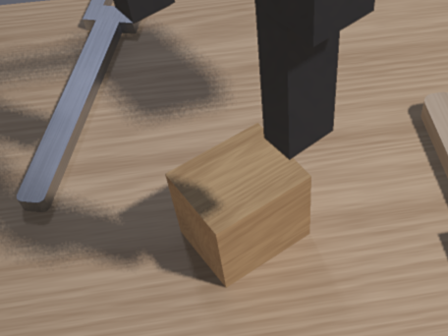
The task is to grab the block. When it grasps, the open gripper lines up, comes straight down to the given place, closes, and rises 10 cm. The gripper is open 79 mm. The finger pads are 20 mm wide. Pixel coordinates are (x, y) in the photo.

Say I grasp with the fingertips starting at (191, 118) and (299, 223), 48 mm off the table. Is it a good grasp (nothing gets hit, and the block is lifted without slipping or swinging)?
No
